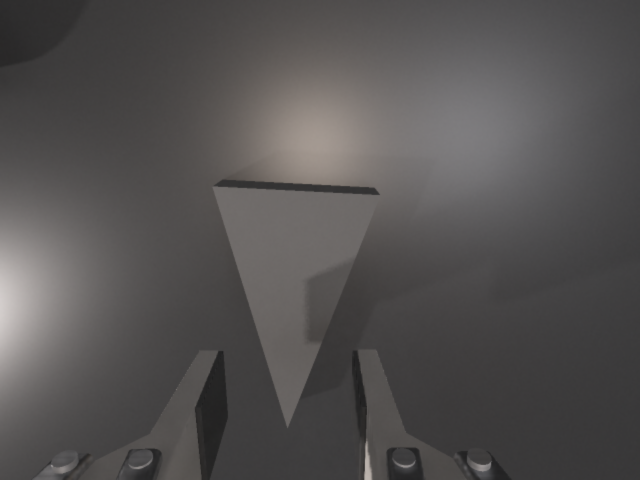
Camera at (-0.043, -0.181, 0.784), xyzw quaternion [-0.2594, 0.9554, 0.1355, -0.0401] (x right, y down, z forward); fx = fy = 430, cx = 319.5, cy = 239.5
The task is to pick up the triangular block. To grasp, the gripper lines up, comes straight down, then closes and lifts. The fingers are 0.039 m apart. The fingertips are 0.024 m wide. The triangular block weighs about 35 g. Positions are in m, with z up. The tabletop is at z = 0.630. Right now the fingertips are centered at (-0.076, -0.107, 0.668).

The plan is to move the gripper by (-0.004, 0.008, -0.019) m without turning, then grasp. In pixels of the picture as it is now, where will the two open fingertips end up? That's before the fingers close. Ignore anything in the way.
(236, 373) and (344, 372)

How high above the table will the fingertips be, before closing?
0.019 m

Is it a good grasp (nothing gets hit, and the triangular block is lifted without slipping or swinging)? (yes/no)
no
